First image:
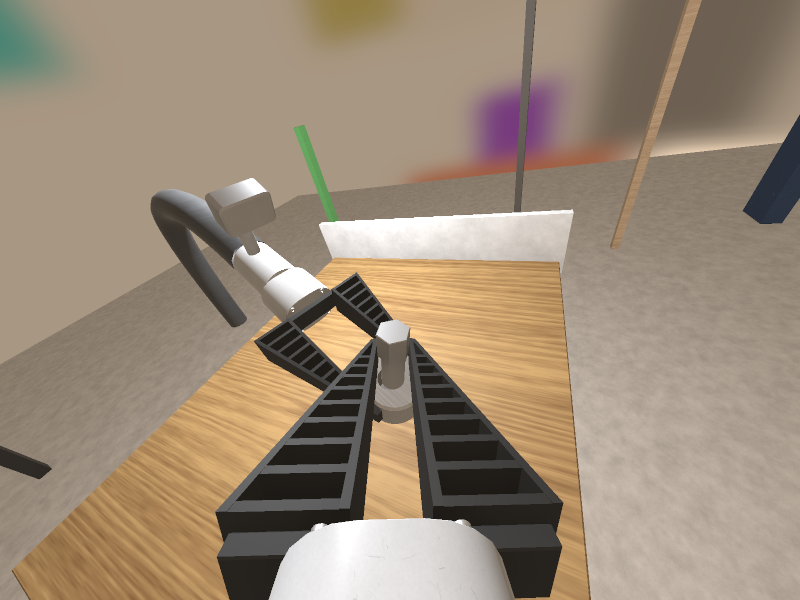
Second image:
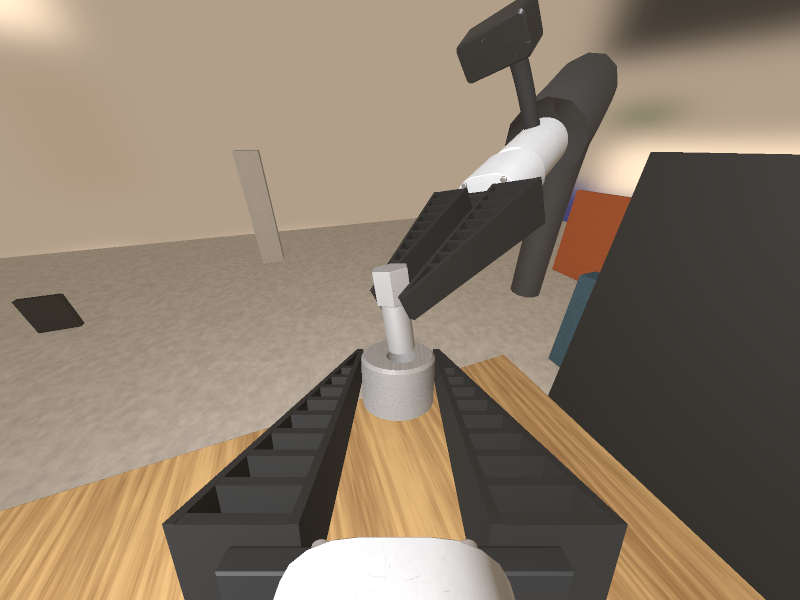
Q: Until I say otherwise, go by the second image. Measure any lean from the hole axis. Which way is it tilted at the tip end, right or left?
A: right
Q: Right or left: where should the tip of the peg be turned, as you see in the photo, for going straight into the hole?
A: left
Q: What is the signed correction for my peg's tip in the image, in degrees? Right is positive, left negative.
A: -8°
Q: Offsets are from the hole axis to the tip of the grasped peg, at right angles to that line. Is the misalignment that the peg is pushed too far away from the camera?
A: Yes
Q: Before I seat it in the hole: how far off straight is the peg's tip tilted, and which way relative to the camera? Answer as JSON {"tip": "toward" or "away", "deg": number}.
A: {"tip": "away", "deg": 5}
